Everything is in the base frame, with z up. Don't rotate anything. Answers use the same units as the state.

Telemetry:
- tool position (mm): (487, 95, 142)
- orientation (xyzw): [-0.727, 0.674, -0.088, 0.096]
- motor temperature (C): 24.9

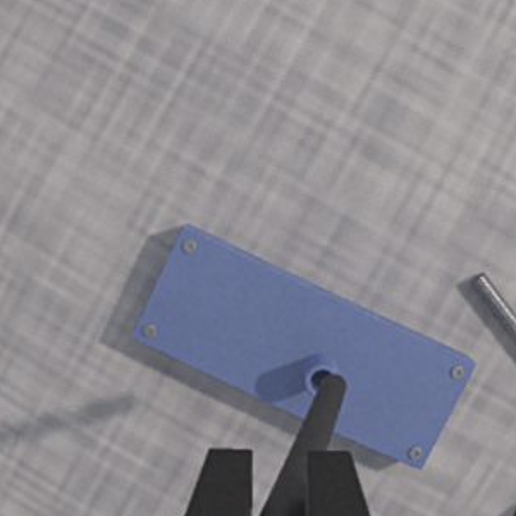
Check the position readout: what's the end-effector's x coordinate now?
487
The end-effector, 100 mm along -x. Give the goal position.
(387, 95, 142)
